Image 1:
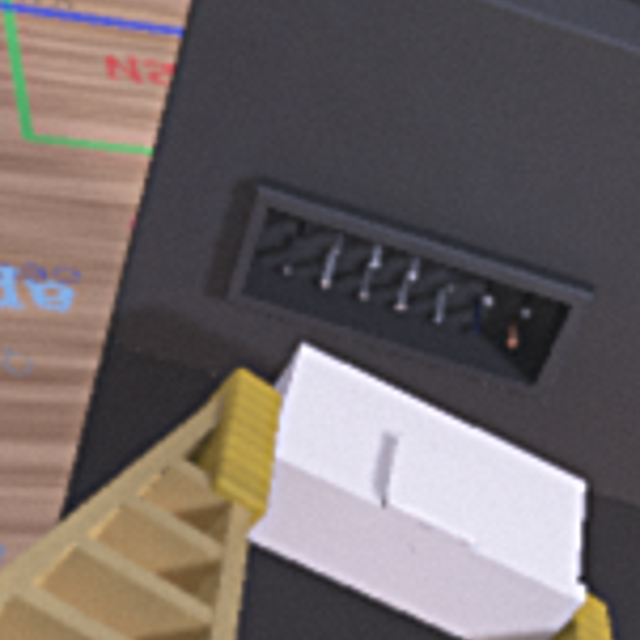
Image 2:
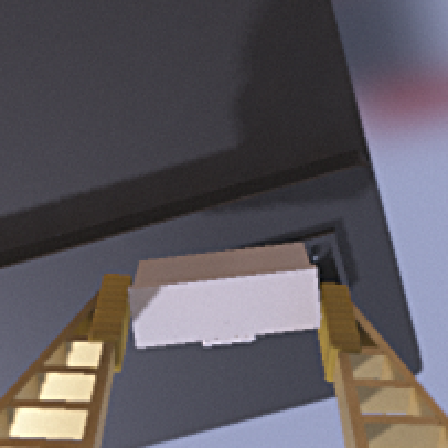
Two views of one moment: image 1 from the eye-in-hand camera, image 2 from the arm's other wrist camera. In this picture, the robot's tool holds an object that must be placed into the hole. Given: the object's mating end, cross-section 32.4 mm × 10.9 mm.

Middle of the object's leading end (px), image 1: (421, 445)
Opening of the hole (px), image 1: (405, 299)
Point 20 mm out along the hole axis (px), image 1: (384, 418)
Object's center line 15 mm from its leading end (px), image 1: (400, 552)
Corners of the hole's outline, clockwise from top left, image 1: (268, 206), (573, 305), (534, 387), (240, 294)
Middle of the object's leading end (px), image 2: (224, 276)
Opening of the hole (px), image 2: (262, 285)
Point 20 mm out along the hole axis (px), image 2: (267, 330)
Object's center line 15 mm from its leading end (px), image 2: (225, 305)
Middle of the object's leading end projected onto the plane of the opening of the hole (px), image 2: (223, 255)
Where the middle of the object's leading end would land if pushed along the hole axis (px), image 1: (430, 381)
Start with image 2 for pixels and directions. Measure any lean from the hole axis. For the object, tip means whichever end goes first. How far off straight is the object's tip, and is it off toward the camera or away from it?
4°, away from the camera
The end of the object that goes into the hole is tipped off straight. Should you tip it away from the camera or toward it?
toward
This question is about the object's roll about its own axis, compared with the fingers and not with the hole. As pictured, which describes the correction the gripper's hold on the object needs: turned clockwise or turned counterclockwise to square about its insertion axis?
It needs to be turned clockwise.
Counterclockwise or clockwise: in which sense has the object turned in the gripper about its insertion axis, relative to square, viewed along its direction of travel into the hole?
Counterclockwise
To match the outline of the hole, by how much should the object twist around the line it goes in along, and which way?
Anticlockwise, 10°.
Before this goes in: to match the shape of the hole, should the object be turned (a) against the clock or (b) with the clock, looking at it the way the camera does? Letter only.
a
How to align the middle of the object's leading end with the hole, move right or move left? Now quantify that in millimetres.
Right, 8 mm
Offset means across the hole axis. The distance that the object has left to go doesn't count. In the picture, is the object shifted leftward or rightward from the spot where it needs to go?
It's shifted leftward.
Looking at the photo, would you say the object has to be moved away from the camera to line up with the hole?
Yes
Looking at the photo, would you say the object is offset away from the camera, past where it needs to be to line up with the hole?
No
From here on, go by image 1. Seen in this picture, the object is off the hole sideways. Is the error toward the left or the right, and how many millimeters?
Toward the right, 4 mm
